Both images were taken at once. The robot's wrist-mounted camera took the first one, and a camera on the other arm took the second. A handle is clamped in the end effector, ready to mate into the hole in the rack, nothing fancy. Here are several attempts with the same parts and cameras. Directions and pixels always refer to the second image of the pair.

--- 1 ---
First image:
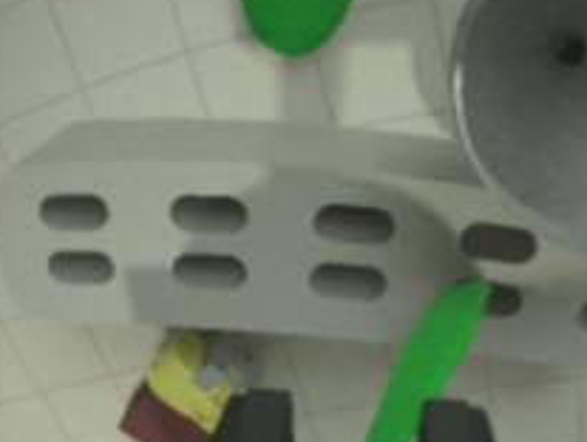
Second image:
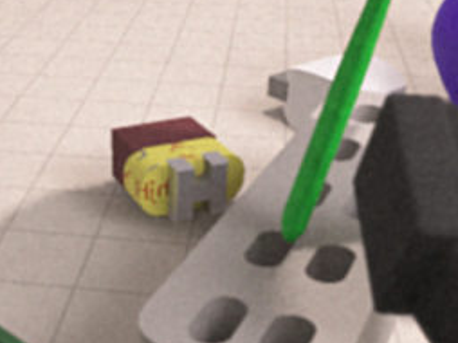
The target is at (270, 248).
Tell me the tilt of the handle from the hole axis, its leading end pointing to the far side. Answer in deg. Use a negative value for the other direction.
-12
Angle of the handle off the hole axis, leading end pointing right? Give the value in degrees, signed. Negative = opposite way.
-15
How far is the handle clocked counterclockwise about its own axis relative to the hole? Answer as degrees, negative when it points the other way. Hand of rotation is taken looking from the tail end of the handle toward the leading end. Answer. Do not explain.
27
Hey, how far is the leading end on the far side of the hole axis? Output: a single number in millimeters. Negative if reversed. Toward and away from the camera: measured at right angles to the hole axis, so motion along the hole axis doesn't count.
4.8
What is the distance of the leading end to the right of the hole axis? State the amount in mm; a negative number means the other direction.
4.0

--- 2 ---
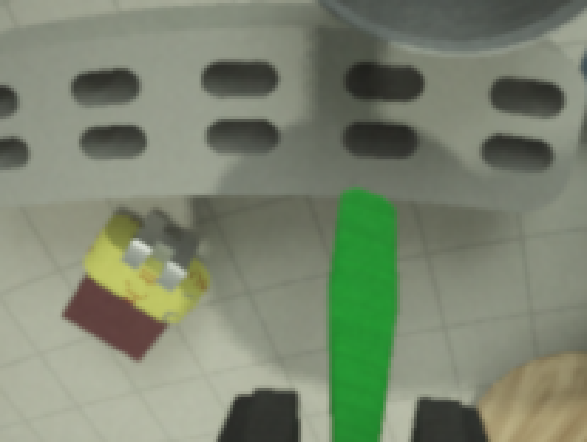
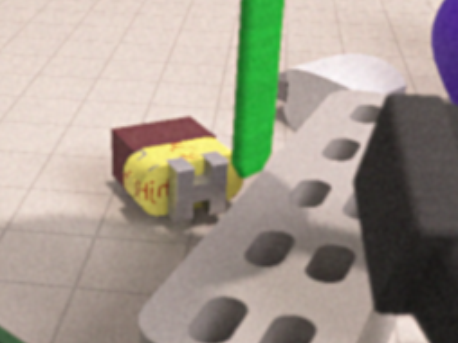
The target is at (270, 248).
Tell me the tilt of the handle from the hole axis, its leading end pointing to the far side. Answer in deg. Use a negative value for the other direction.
0
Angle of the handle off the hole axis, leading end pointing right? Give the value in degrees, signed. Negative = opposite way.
0
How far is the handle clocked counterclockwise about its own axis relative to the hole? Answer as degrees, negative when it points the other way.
-19
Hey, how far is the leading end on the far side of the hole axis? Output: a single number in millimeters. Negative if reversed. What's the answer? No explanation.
3.9
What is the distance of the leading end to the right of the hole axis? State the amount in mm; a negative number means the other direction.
-6.1

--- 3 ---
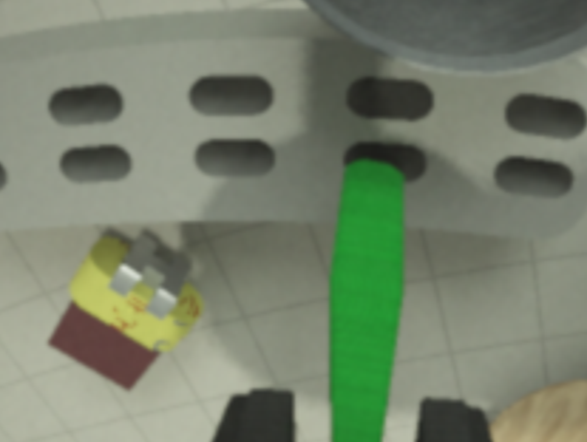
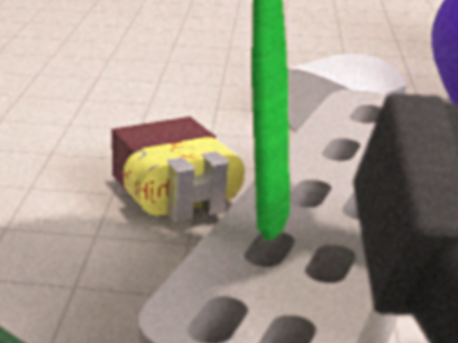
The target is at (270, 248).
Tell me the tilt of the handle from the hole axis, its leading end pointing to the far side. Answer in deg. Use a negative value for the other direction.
-2
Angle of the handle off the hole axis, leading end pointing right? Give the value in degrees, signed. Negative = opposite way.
6
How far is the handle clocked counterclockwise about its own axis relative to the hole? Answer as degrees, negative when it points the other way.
-9
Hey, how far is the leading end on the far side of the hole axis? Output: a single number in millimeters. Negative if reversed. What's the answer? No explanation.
2.1
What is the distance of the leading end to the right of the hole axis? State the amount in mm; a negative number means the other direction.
0.6

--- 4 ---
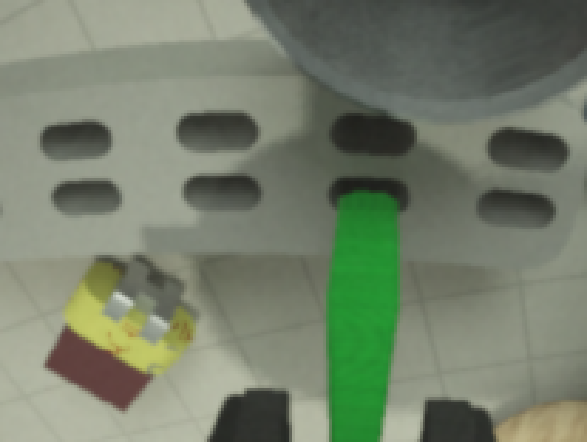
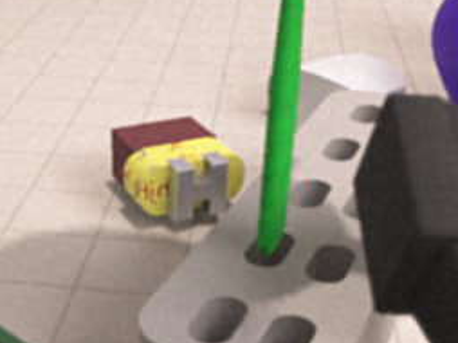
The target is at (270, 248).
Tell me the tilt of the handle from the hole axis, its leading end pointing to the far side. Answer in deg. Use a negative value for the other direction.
0
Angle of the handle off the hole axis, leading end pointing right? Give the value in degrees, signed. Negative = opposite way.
0
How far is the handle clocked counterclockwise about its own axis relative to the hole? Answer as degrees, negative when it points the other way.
0
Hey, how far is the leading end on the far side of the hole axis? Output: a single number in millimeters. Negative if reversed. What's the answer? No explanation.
0.0
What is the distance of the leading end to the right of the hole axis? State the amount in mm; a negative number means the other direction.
0.0

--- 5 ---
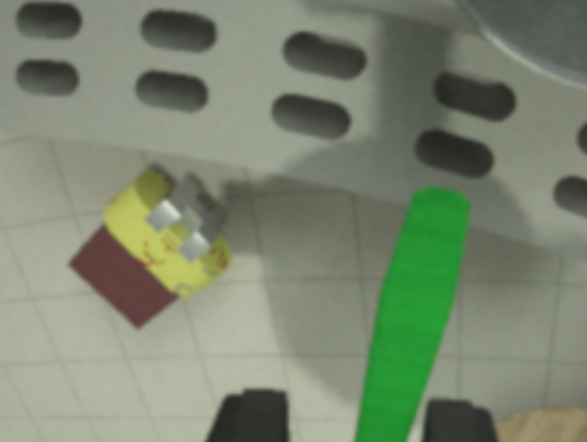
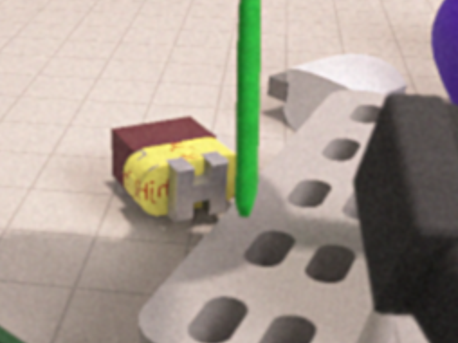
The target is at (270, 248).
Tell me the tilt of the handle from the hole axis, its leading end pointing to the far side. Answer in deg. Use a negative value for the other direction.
-5
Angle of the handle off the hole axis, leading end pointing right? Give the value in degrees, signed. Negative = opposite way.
3
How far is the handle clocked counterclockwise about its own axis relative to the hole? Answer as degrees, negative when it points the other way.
10
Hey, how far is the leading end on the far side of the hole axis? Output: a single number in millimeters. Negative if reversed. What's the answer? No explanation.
2.4
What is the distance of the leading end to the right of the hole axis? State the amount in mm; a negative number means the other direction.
-6.4
